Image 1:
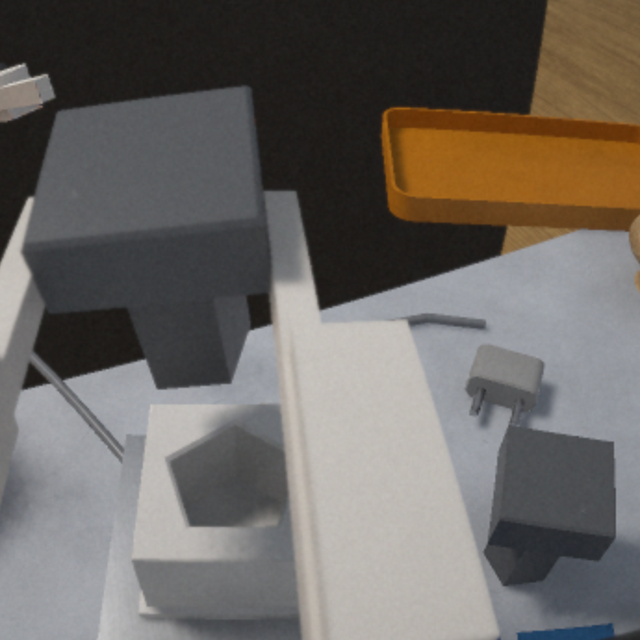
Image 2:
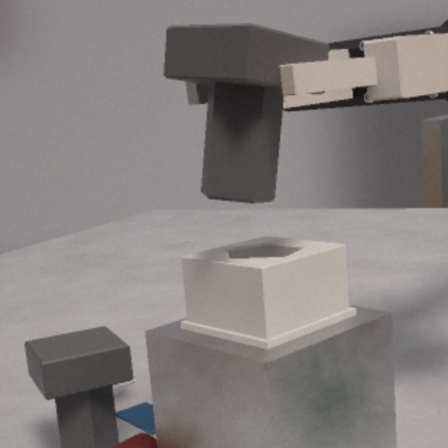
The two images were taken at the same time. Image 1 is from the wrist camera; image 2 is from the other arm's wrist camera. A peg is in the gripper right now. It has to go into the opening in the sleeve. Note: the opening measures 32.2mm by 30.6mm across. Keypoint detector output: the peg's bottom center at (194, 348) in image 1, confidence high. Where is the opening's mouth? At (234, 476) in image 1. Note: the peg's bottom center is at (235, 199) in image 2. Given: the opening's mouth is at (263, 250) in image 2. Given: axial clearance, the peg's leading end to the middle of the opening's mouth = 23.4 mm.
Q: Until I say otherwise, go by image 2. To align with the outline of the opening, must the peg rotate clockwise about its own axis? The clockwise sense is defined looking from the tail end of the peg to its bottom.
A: Yes
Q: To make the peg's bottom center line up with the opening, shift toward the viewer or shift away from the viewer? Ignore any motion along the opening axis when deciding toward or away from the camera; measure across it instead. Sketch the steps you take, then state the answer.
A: Image 2: bottom at (235, 199), opening at (263, 250)
Image 1: bottom at (194, 348), opening at (234, 476)
Let g be the gap along the axis, d the offset away from image 2's camera, and s the offset to the right in image 2
s ≈ -9.1 mm
In image 2 it looks 19.0 mm out along the axis: 0.98 g + 0.19 d = 19.0
In image 1 it looks 30.8 mm out along the axis: 0.57 g - 0.6 d - 0.56 s = 30.8
Solving: g = 23.4 mm, d = -20.6 mm
Answer: Away
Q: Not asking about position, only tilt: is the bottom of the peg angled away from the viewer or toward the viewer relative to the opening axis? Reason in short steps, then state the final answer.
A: If it were straight, the peg would be seen about 83° from end-on
It's seen about 85° from end-on
Its tail end leans 85 - 83 = 2° away from the viewer, so its bottom points toward the viewer
Answer: Toward
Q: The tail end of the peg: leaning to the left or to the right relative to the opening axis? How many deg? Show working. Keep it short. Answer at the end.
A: Bottom at (235, 199)
50 mm back along its center line: (247, 57)
If it were straight, that would be at (224, 56)
The difference has a component of 23.1 px to the right
At about 2.87 px/mm, that's 23.1 / 2.87 = 8.0 mm
Its tail end leans asin(8.0 / 50) = 9° that way, so its bottom points to the left
Answer: Right, 9 degrees
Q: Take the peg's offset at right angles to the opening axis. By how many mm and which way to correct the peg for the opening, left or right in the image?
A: 9.1 mm right
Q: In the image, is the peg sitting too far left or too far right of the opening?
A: Left
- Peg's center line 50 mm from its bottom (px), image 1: (153, 190)
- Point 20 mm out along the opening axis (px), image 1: (230, 425)
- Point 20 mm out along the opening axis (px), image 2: (260, 199)
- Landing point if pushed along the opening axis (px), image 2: (240, 262)
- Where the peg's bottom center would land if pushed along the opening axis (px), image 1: (201, 411)
